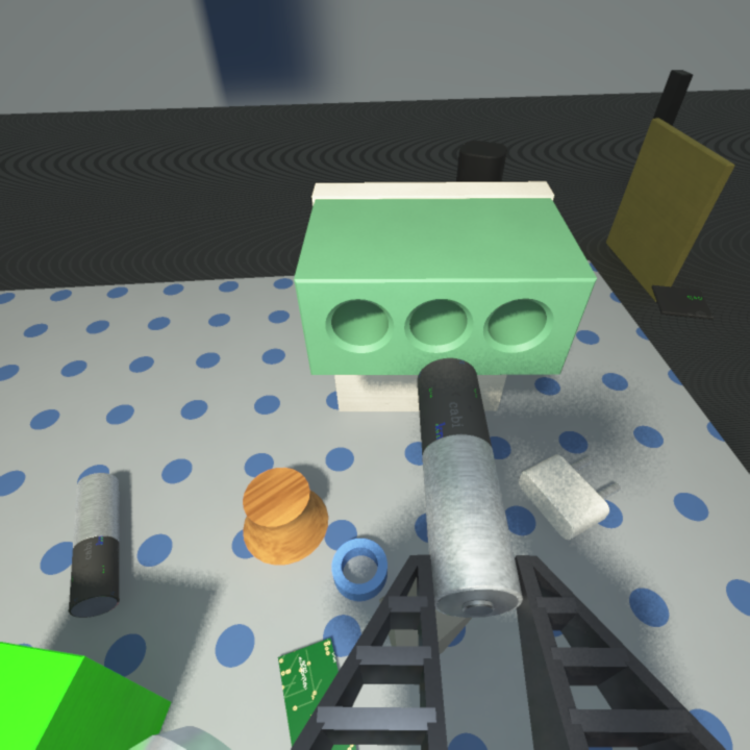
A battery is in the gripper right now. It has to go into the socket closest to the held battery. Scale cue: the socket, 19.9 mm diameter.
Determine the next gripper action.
It's lined up and straight, so push it straight in.
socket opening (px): [438, 327]
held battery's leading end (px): [446, 379]
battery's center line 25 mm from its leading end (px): [455, 445]
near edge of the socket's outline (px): [435, 303]
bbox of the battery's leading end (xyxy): [417, 357, 477, 399]
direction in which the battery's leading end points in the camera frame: [0.00, -0.71, 0.70]
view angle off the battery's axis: 46°
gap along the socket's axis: 24.9 mm
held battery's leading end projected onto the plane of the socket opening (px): [440, 327]
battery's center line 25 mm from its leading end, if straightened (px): [455, 445]
